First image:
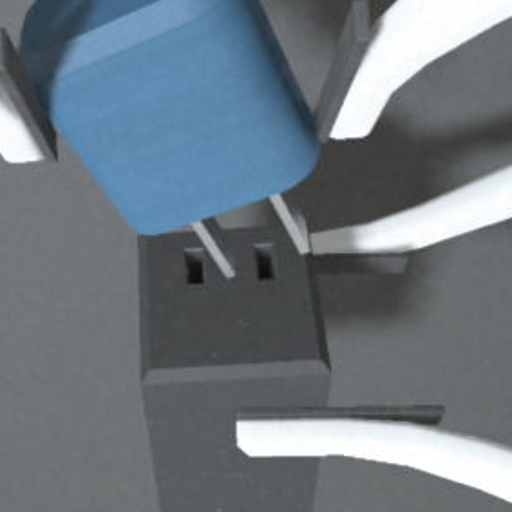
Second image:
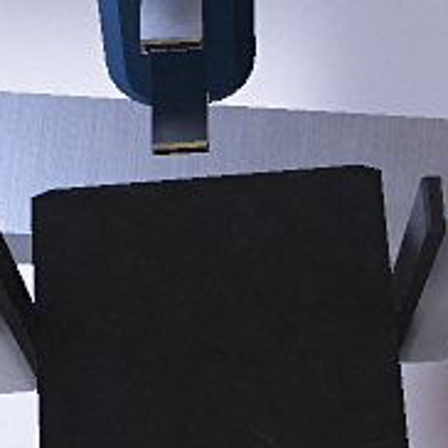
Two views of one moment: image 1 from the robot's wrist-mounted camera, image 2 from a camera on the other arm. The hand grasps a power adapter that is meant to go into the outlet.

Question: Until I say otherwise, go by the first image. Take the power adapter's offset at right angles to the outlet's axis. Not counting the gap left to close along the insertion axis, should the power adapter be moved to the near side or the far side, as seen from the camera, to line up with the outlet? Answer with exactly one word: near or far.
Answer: far

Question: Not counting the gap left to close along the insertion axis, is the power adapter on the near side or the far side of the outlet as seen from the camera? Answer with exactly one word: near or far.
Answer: near

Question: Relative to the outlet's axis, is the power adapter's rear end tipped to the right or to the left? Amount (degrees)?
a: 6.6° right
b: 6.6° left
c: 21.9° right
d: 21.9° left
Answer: d

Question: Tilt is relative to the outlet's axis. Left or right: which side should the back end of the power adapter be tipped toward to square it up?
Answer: Right
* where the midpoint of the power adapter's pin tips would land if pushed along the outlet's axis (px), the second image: (183, 218)
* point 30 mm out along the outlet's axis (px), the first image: (228, 140)
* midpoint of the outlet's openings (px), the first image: (230, 263)
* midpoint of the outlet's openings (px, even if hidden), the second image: (272, 236)
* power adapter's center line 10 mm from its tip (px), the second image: (175, 44)

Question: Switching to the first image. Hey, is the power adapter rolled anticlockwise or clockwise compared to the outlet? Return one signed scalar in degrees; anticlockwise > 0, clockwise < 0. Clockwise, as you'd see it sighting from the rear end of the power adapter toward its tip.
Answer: 0.0
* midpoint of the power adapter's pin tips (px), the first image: (267, 251)
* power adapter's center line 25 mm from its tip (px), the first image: (205, 148)

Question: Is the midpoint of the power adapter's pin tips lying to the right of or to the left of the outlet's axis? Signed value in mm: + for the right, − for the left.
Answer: +6.3
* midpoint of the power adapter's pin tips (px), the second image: (176, 100)
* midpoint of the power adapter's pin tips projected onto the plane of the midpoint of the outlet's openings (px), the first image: (265, 302)

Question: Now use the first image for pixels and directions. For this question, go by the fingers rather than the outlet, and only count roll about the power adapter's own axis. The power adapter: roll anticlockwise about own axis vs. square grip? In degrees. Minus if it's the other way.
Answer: -0.3

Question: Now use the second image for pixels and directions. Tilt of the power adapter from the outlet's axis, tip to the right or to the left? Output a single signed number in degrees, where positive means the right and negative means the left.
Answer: -1.2

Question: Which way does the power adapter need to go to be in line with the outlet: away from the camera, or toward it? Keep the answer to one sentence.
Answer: It needs to go away from the camera.
